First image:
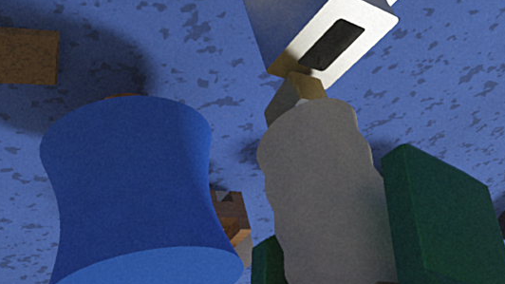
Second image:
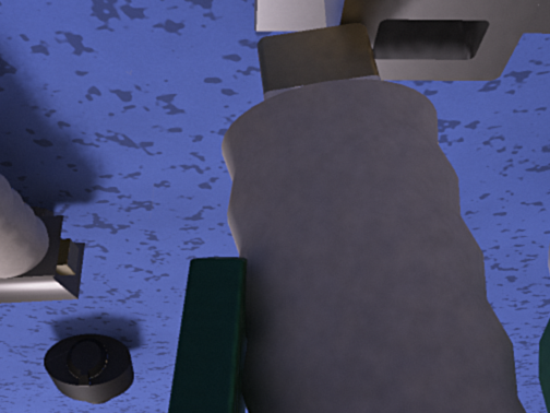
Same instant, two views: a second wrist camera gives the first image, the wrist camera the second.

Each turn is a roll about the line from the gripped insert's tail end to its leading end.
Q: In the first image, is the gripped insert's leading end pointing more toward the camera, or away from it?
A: Away
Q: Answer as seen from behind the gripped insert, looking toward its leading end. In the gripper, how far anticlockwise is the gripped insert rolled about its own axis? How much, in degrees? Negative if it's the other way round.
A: 6
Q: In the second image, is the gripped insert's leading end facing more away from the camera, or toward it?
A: Away
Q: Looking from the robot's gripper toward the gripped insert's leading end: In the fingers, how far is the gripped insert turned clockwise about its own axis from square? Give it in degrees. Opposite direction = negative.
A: -6
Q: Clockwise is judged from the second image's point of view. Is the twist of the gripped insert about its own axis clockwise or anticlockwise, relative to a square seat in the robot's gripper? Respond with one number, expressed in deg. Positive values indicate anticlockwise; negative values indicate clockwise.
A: 6
